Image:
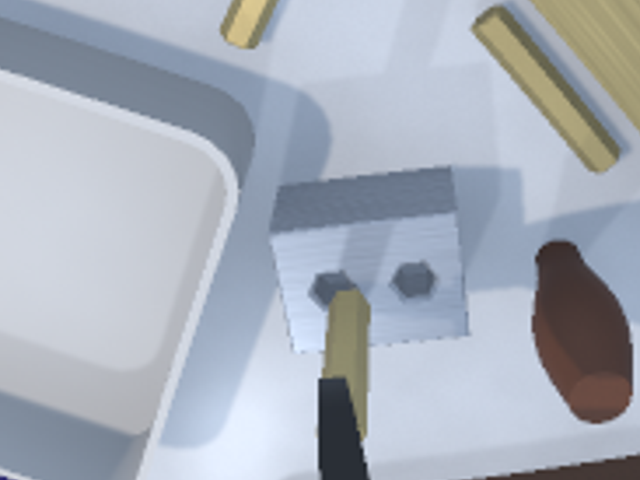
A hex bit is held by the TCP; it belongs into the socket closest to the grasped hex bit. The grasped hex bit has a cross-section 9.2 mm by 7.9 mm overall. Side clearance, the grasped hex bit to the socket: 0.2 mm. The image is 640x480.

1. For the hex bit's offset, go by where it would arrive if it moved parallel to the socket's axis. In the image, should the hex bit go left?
Yes

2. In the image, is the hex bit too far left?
No

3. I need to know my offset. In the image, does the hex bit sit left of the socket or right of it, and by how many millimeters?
Right of it, 3.7 mm
